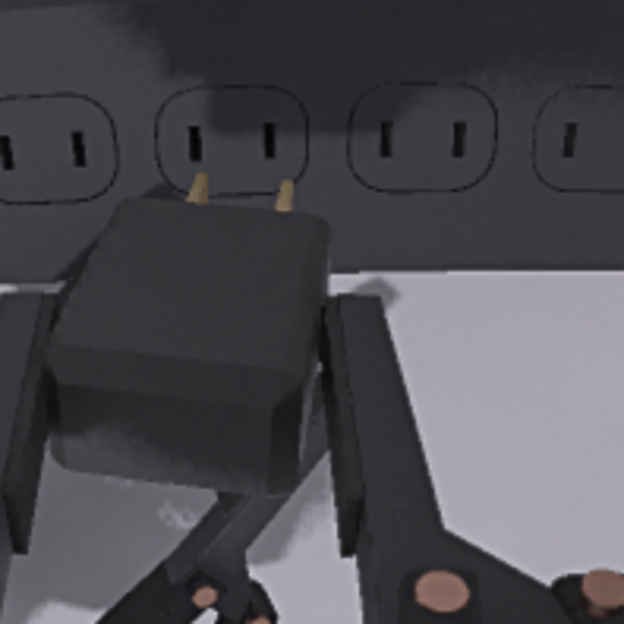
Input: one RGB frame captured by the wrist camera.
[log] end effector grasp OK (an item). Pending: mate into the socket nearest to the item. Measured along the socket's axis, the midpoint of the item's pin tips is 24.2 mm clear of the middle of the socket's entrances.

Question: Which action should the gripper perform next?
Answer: Tilt the item's tail end 10 deg right, pivoting on its tip. Roll it 3 deg counterclockwise, as seen from its tail end. Shift the item 1.8 mm left and 2.8 mm away from the camera. Then guide it straight in.
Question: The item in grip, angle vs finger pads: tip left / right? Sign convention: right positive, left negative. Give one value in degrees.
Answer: 10
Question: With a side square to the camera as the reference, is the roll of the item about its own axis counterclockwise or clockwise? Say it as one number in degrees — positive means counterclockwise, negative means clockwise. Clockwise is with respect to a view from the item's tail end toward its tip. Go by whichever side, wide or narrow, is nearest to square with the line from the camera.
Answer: 15
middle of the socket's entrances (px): (232, 142)
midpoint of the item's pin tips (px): (245, 193)
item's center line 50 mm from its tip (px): (176, 402)
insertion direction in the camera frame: [0.01, -0.62, 0.78]
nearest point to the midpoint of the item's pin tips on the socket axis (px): (233, 210)
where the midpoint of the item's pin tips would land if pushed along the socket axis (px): (242, 127)
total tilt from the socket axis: 10 deg
